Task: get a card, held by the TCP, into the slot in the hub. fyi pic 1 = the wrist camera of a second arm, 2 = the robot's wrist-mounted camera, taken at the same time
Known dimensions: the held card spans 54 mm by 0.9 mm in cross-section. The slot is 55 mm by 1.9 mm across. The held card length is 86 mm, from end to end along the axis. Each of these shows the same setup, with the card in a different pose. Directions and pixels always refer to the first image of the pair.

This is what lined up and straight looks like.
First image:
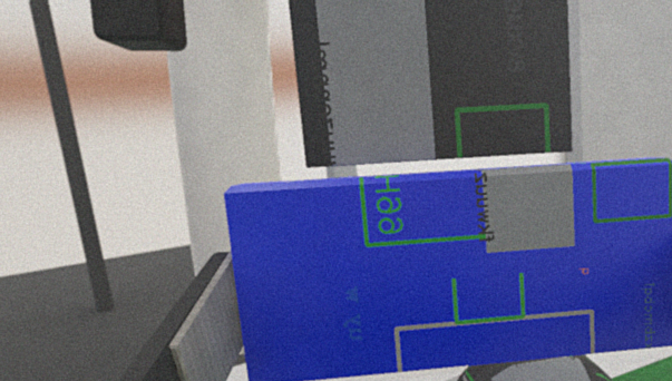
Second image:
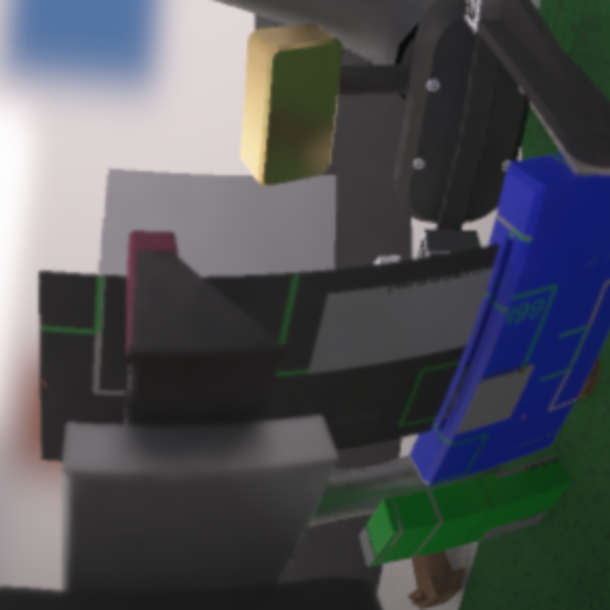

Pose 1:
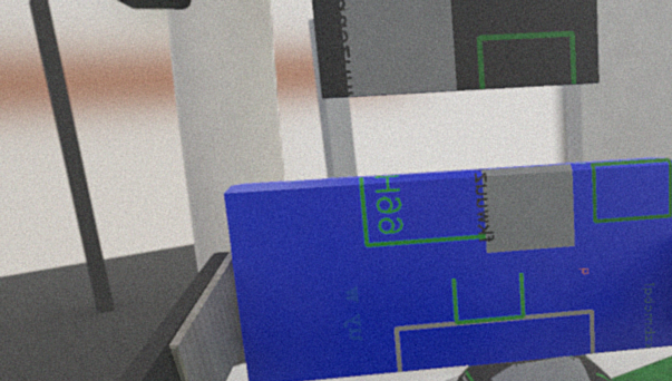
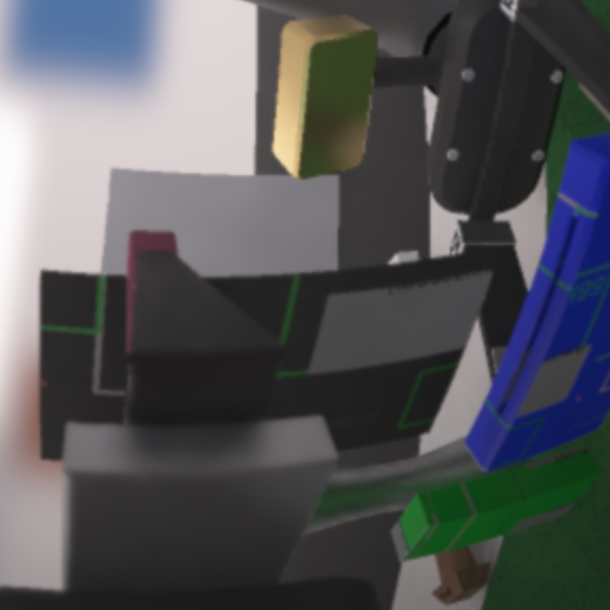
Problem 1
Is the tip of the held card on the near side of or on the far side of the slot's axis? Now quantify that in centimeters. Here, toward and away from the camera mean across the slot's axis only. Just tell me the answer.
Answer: near side, 0.3 cm
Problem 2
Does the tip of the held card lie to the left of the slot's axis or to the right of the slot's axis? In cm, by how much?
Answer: right, 0.5 cm
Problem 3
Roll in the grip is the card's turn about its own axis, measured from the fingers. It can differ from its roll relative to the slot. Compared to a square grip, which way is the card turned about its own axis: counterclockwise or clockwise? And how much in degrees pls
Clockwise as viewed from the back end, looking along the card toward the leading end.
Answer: 0°
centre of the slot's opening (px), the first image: (442, 171)
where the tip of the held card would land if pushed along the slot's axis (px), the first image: (468, 170)

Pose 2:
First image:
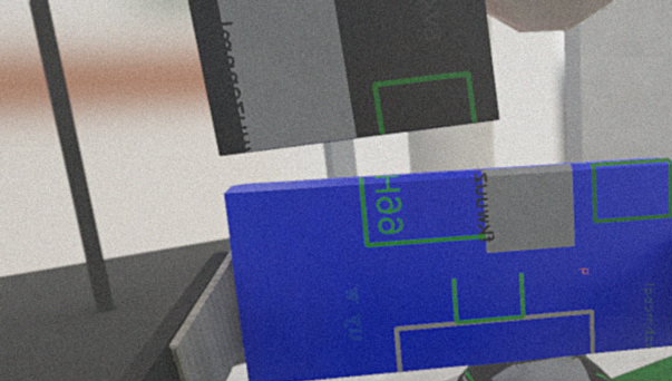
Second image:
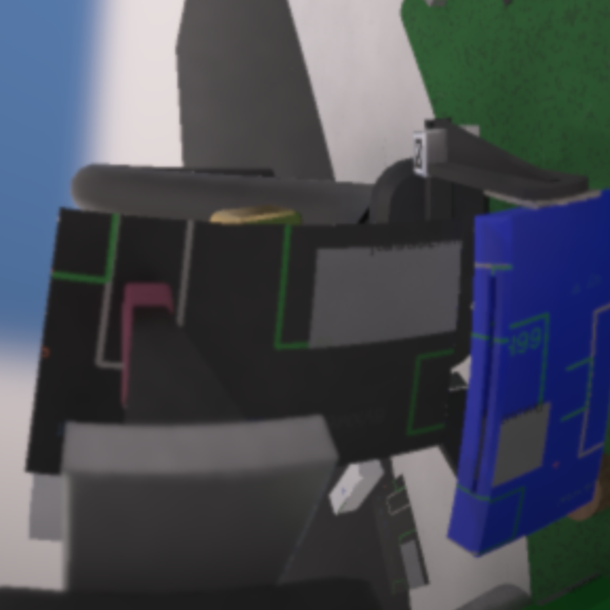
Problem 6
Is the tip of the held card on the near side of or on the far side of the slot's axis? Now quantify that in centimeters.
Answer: near side, 0.4 cm
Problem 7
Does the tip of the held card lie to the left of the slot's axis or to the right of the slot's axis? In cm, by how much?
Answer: left, 1.5 cm
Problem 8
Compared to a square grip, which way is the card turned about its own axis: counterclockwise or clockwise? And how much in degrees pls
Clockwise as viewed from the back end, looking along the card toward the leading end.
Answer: counterclockwise, 28°
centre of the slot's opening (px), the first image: (442, 171)
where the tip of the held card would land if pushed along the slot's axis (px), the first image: (367, 176)
